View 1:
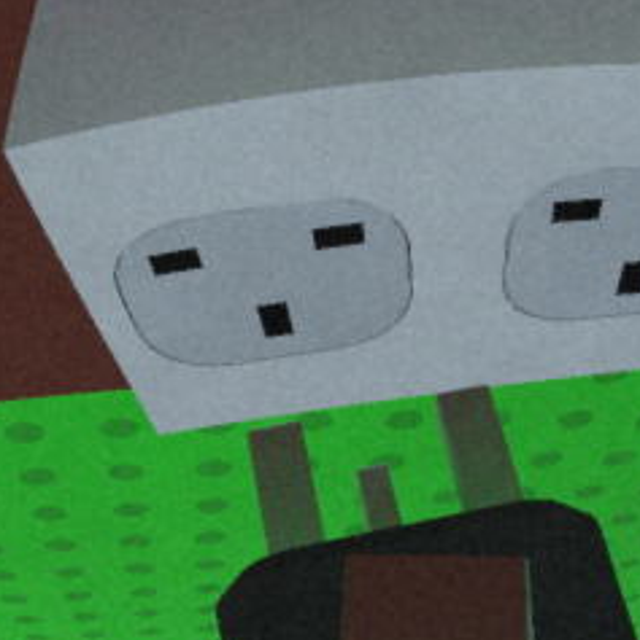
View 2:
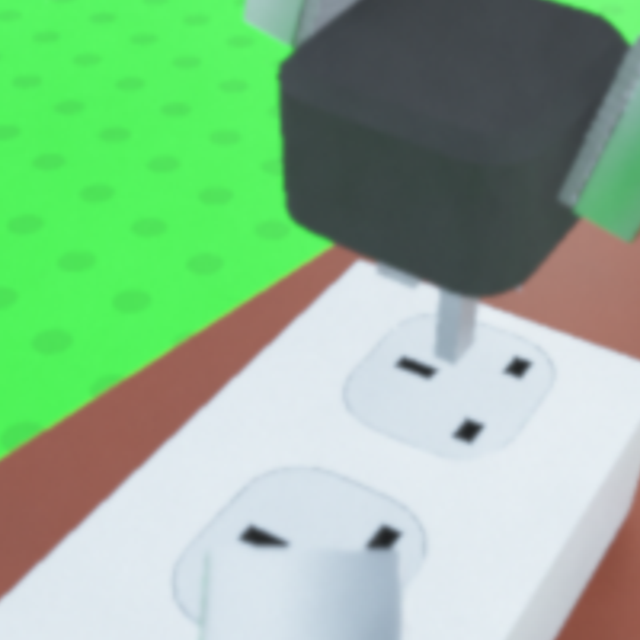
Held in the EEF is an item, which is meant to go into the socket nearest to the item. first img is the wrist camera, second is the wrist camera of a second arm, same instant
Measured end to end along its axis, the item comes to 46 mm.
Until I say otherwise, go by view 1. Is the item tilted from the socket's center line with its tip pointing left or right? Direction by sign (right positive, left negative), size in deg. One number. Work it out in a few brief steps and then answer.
Tip at (370, 451)
10 mm back along its center line: (388, 522)
If it were straight, that would be at (380, 524)
The difference has a component of 7.6 px right
At about 8.27 px/mm, that's 7.6 / 8.27 = 0.9 mm
Its tail end leans asin(0.9 / 10) = 5° that way, so its tip points left
So: -5
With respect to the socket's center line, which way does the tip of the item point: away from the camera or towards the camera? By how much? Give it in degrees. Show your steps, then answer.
Tip at (370, 451)
10 mm back along its center line: (388, 522)
If it were straight, that would be at (380, 524)
The difference has a component of 0.9 px towards the camera
At about 3.19 px/mm, that's 0.9 / 3.19 = 0.3 mm
Its tail end leans asin(0.3 / 10) = 2° that way, so its tip points away from the camera
So: Away, 2°
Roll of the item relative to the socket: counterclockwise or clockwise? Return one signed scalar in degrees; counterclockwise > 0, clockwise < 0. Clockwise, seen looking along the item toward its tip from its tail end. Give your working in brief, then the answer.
Across its tip, its midline runs from (259, 474) to (479, 430)
Matched to the socket, that would run from (260, 477) to (480, 427)
So it's rolled about 3° clockwise
So: -3
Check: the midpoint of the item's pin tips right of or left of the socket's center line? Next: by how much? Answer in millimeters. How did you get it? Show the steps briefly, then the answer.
Tip at (370, 451), socket at (267, 290)
Gap along the axis ≈ 28.1 mm
Pushed straight in, it lands at (348, 275)
Its miss has a component of 81.7 px right
Scale that way ≈ 7.15 px/mm
Offset = 81.7 / 7.15 = 11.4 mm
So: Right, 11.4 mm
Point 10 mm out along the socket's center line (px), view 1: (271, 348)
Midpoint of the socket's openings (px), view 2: (450, 380)
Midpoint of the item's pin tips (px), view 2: (437, 293)
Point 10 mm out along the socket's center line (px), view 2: (455, 340)
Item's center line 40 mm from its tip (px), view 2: (454, 81)
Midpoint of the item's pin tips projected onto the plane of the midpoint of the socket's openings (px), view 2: (425, 415)
